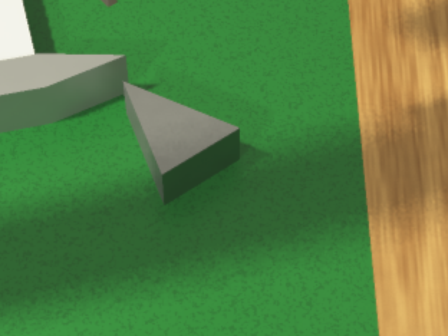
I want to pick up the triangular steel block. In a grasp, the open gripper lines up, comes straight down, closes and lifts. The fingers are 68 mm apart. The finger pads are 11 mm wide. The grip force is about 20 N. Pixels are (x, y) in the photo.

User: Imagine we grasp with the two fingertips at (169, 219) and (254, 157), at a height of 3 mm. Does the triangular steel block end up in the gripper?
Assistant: No
